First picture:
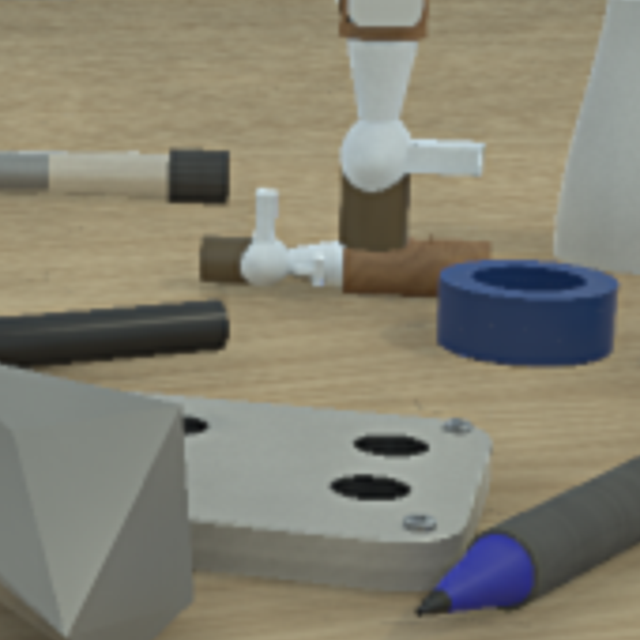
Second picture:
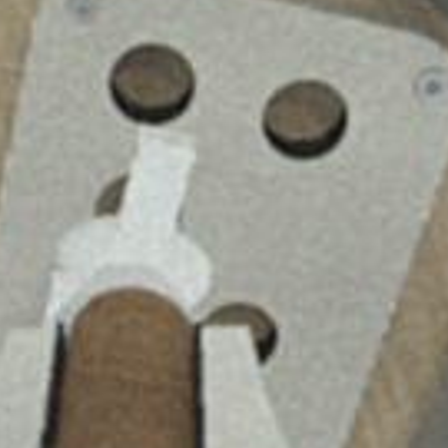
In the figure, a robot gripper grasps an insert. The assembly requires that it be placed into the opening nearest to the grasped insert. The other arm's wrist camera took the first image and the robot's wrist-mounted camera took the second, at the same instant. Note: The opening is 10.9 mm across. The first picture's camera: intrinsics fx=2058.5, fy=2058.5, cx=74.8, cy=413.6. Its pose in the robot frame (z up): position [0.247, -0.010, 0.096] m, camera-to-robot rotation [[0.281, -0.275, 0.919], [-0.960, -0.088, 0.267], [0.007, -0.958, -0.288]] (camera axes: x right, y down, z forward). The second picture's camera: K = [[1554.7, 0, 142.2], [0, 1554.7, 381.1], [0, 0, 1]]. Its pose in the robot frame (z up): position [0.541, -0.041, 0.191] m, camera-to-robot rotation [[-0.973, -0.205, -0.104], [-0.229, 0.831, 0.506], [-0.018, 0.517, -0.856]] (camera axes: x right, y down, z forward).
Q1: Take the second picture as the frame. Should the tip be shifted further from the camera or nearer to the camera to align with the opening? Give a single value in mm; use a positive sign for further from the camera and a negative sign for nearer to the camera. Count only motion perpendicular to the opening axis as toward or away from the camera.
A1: -4
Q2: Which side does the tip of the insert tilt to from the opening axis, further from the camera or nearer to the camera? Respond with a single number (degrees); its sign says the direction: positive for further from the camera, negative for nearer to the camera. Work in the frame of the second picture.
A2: 0.0
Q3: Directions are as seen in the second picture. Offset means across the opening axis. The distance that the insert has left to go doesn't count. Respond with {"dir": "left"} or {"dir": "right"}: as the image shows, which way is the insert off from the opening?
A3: {"dir": "left"}
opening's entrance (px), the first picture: (391, 445)
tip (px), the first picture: (372, 244)
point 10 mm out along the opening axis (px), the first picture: (394, 377)
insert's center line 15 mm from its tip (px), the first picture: (378, 137)
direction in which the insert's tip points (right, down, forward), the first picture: [-0.01, 0.96, 0.29]
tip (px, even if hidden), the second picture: (137, 212)
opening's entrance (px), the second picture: (152, 85)
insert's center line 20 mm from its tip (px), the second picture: (133, 299)
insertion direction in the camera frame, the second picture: [0.02, -0.52, 0.86]
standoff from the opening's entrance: 29 mm
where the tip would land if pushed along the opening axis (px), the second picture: (142, 115)
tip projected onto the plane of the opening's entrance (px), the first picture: (362, 442)
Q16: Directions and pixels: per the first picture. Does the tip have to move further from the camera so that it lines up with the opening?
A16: no
